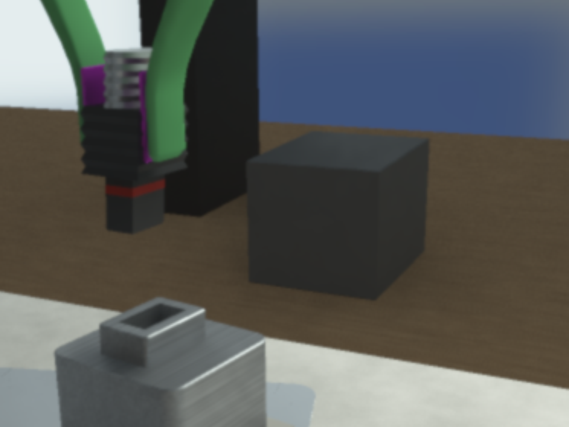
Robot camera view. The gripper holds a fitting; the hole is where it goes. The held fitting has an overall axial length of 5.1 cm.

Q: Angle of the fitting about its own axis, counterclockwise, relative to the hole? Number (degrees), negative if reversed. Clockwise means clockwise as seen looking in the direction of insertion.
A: 10

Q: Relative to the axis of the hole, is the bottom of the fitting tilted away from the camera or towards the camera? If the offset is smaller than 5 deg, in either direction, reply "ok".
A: ok

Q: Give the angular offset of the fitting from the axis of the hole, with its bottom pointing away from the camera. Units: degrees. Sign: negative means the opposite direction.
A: -2

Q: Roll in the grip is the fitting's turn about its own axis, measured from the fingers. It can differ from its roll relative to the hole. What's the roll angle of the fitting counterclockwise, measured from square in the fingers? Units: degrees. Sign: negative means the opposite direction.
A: 10

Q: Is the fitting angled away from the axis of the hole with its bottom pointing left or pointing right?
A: Left

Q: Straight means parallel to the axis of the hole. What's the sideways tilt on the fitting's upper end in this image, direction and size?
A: Right, 3°

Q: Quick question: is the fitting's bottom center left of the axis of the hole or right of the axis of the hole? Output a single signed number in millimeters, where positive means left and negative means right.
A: 4

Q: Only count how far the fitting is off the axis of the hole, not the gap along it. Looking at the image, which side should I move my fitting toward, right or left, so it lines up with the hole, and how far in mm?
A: Right, 4 mm

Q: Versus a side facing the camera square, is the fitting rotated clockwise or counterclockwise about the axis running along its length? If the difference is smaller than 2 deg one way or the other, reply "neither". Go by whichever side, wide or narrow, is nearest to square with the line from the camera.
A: Clockwise
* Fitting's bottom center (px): (135, 226)
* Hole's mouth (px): (152, 315)
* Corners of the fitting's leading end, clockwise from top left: (107, 230), (138, 219), (162, 223), (132, 234)
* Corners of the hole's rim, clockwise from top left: (118, 322), (160, 303), (186, 309), (144, 329)
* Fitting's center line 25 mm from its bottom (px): (135, 143)
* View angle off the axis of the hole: 69 deg
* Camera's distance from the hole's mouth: 29.0 cm
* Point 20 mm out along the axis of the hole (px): (149, 254)
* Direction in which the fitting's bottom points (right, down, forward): [-0.03, 0.96, 0.29]
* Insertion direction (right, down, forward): [0.03, 0.94, 0.34]
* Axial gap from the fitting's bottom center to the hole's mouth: 29 mm
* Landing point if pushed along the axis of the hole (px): (141, 316)
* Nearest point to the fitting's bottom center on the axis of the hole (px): (147, 226)
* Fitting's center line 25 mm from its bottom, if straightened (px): (130, 143)
